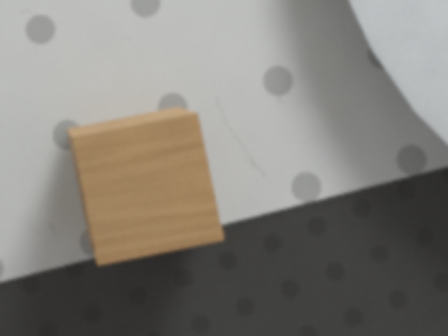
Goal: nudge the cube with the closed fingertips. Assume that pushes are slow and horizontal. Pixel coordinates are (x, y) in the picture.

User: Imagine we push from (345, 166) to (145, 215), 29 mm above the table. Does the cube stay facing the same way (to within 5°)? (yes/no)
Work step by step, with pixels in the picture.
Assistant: In the picture, it goes mostly left.
The center of mass is at (140, 180). Projected to the push's height, it's at (145, 185).
The push's line passes below the center of mass.
Pushing left, below the center of mass, turns it clockwise.
Answer: no
